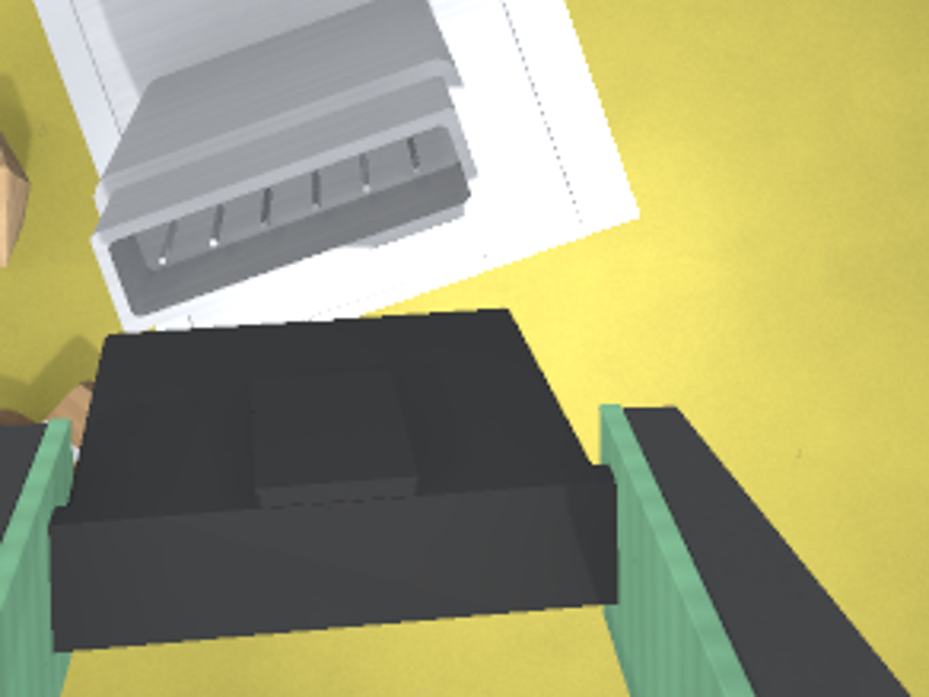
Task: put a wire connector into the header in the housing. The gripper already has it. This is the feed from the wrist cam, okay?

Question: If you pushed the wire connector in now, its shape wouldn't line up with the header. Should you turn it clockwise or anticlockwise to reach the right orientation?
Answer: Turn it anticlockwise.

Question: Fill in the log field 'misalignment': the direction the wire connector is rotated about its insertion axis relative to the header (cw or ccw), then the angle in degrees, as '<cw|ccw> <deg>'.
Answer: cw 18

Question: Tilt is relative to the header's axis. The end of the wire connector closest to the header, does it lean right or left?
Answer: It leans left.

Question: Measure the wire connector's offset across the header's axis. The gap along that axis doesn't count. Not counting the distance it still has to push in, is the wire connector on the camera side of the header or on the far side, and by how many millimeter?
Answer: On the far side, 6.9 mm.

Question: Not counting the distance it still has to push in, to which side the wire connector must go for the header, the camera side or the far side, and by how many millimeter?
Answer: To the camera side, 6.9 mm.

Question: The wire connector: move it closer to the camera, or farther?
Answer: Closer

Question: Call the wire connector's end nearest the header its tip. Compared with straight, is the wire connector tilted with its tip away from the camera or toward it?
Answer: It's tilted with its tip away from the camera.

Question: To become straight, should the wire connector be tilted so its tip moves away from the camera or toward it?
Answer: It should be tilted so its tip moves toward the camera.

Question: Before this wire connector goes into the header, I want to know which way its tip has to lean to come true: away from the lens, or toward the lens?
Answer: Toward the lens

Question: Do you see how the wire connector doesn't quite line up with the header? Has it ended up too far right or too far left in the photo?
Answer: It's ended up too far right.

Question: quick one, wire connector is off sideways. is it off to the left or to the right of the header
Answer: to the right
